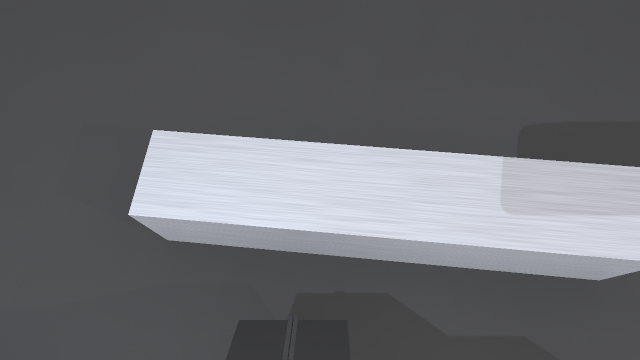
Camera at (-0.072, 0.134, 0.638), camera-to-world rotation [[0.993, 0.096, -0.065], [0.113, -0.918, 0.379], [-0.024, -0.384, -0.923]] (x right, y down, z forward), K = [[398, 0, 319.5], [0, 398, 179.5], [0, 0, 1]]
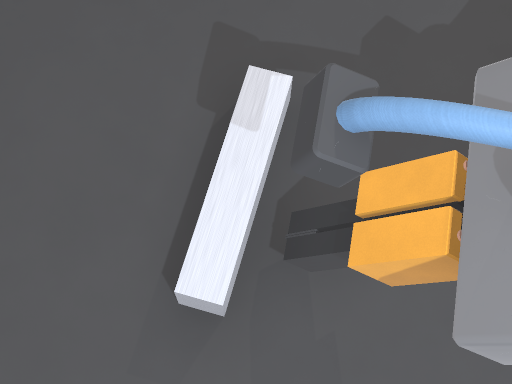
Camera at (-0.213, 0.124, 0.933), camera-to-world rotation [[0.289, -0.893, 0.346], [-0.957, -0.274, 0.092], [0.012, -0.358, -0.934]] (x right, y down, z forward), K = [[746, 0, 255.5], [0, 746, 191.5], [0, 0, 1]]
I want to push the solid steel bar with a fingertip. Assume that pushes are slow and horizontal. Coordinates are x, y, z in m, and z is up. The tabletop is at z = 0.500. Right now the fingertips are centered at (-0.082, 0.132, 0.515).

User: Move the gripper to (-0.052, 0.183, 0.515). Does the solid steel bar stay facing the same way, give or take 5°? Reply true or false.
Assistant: true

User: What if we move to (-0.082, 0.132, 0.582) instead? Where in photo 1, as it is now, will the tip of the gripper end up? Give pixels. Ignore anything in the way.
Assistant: (253, 351)

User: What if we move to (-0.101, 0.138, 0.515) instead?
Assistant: (233, 319)

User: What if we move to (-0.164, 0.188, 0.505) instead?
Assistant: (98, 160)
